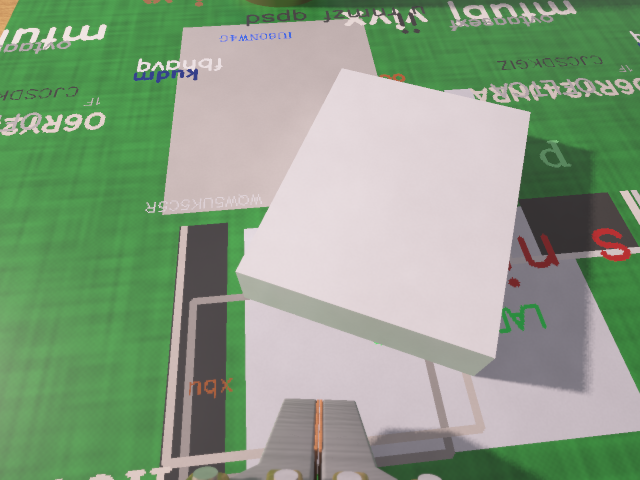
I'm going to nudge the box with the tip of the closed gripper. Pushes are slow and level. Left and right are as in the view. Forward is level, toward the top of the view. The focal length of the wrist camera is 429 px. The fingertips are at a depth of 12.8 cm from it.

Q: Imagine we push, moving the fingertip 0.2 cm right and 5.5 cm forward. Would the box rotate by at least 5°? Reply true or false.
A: true

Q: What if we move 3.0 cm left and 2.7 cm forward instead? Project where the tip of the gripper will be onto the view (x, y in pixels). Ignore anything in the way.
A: [229, 341]

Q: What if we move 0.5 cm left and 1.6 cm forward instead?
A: [302, 372]

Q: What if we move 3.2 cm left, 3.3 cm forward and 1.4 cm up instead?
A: [216, 307]
